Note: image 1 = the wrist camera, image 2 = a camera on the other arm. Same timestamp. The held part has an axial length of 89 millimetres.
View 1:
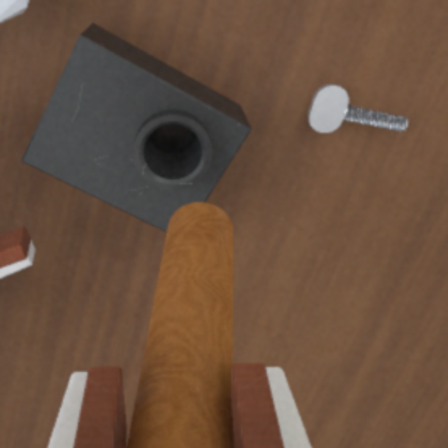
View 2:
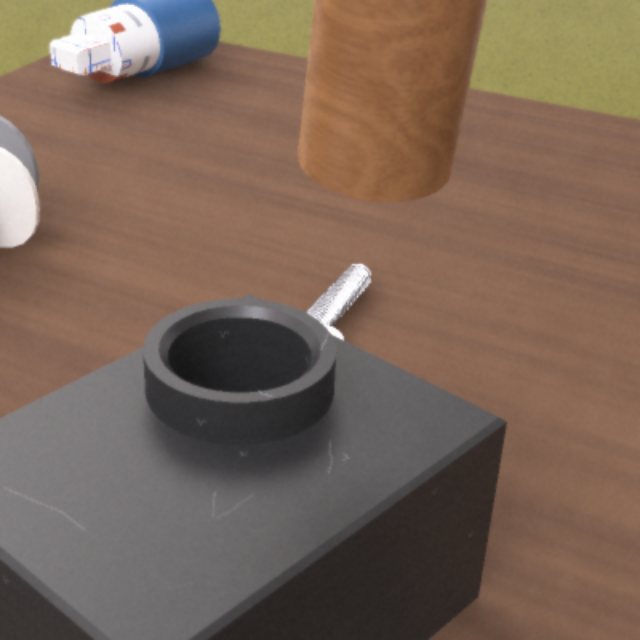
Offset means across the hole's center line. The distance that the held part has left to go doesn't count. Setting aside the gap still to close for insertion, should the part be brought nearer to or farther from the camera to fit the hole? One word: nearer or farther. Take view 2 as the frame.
nearer
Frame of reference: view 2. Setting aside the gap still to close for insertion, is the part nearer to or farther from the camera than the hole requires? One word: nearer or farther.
farther
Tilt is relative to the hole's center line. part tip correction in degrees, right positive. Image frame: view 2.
4
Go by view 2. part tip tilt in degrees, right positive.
-4
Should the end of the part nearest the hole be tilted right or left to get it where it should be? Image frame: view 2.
right
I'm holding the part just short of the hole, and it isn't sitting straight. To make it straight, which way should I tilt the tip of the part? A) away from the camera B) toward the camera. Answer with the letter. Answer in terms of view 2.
B
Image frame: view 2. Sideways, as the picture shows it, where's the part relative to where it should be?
Too far right
